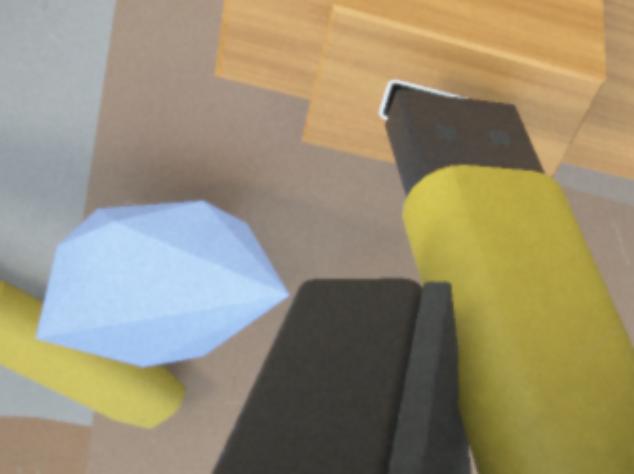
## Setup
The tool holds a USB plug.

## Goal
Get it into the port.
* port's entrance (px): [448, 114]
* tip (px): [450, 114]
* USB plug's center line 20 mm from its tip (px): [508, 270]
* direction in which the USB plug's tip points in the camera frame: [-0.32, -0.70, 0.64]
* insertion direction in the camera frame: [-0.01, -0.77, 0.64]
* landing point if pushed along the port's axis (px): [453, 90]
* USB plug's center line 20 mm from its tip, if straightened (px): [432, 286]

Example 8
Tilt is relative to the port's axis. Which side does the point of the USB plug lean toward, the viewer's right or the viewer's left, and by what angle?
The viewer's left, 17°

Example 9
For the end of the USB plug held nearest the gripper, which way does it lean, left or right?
right

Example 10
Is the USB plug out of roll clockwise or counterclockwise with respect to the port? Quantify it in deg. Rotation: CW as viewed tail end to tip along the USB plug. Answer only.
4° clockwise

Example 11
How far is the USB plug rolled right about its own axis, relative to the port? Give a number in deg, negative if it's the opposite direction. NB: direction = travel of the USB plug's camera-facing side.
+4

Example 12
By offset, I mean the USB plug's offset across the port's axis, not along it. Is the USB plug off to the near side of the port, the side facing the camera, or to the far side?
near

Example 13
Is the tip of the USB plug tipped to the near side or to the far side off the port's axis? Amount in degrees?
6° to the far side

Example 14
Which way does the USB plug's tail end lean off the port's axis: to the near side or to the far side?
near side

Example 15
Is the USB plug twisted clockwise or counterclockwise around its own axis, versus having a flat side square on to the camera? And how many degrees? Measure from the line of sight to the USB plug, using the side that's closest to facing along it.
34° clockwise
